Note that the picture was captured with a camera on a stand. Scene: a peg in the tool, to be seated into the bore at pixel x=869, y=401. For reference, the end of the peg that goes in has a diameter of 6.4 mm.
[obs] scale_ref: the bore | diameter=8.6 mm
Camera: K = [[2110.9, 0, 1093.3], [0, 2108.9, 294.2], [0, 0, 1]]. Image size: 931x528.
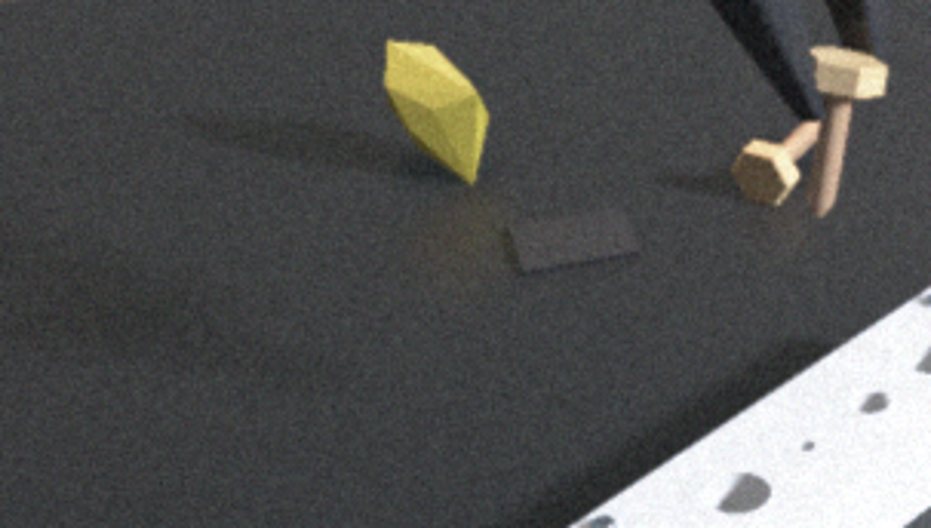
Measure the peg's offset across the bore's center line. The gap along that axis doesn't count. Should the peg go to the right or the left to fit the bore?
It should go to the right.

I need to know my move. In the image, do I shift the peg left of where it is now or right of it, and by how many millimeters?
Right of it, 10.7 mm

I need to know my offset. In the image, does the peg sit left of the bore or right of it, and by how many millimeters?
Left of it, 10.7 mm

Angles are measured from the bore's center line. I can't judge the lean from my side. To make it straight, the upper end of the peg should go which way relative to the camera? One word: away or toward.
toward

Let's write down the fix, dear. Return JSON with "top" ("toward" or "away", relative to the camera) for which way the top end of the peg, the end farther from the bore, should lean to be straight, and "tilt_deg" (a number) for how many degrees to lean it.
{"top": "toward", "tilt_deg": 16}

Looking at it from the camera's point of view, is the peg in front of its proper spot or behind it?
behind

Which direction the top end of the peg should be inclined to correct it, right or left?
It should be inclined to the left.

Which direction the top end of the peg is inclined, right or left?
It is inclined to the right.

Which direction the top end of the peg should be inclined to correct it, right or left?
It should be inclined to the left.
